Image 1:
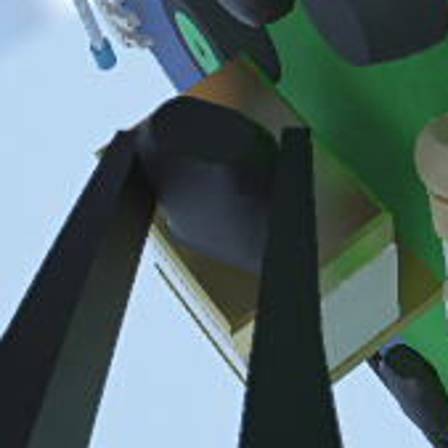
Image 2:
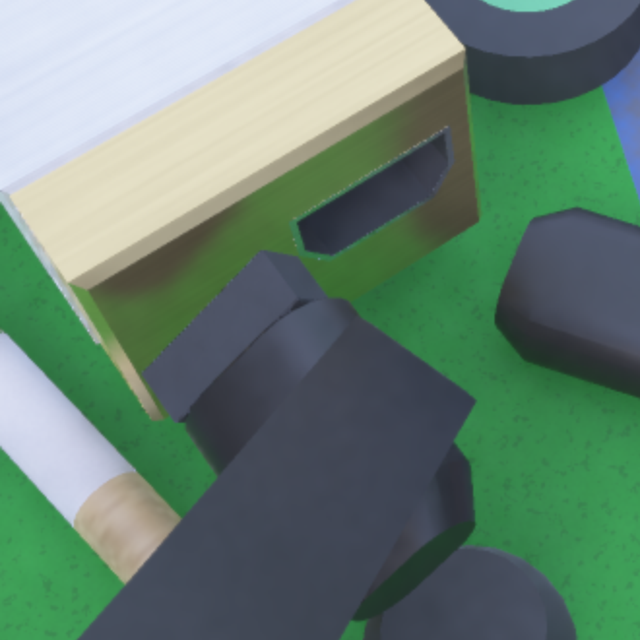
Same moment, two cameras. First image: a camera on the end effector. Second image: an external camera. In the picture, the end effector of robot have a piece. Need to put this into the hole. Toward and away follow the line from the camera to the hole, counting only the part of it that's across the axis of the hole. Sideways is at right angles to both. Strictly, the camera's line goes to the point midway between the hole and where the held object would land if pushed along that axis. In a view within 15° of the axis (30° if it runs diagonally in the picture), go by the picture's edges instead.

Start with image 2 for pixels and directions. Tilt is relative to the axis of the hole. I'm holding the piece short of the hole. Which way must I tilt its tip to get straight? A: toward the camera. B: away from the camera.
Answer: B
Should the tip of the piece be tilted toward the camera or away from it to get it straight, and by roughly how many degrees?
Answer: Away from the camera, 2°
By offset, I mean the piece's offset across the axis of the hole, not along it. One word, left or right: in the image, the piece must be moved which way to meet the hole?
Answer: right
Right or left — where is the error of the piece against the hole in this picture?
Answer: Left
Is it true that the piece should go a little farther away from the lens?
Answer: Yes
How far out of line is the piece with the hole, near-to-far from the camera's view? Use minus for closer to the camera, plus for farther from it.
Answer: -10.9 mm
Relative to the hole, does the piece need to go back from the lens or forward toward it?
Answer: Back from the lens, 10.9 mm.
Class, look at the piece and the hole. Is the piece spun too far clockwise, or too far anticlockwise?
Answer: anticlockwise
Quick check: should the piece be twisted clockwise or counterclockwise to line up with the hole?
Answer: clockwise
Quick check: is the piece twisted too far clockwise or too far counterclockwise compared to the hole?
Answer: counterclockwise
